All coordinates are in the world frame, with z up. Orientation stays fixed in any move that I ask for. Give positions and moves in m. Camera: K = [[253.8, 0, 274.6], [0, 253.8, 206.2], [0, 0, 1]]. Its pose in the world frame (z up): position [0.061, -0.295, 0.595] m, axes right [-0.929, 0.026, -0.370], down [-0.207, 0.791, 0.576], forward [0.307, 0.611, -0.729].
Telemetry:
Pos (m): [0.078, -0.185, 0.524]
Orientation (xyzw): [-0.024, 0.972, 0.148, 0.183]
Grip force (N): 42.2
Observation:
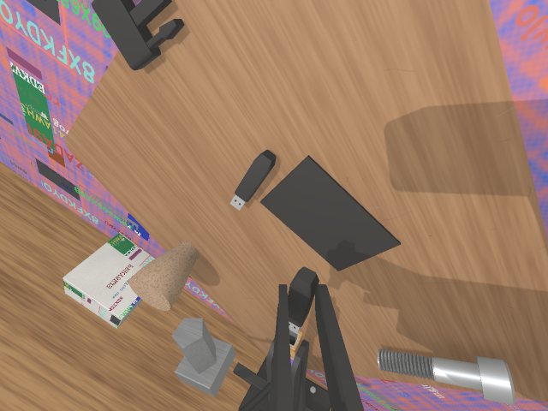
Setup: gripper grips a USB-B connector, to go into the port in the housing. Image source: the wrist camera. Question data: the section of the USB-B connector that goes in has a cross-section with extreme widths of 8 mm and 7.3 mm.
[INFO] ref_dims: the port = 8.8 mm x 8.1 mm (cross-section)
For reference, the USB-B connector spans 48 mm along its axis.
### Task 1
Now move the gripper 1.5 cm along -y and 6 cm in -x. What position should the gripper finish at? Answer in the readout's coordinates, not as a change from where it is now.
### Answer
[0.018, -0.200, 0.524]
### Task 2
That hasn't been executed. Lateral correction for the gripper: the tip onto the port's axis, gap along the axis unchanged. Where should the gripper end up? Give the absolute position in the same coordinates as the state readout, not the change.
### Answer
[0.080, -0.185, 0.524]
